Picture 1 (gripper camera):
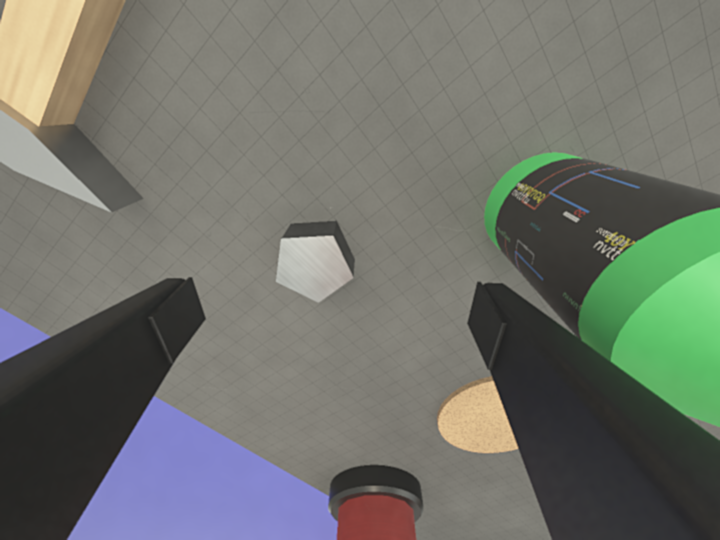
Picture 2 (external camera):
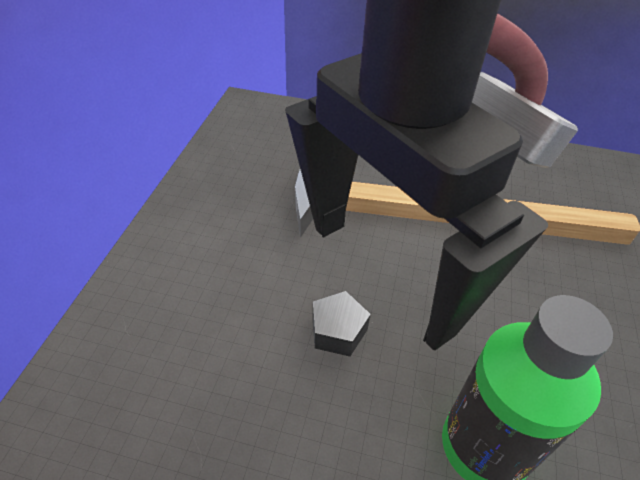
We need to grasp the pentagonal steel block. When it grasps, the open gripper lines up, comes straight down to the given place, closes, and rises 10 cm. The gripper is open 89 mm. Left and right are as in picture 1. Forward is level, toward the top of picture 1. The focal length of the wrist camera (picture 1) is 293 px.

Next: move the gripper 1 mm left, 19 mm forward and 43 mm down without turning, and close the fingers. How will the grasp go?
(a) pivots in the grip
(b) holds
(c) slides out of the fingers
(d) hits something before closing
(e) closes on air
e

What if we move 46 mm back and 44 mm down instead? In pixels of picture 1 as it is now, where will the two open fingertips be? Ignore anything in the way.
[263, 319] and [429, 322]

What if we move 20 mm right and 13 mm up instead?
[243, 326] and [555, 332]
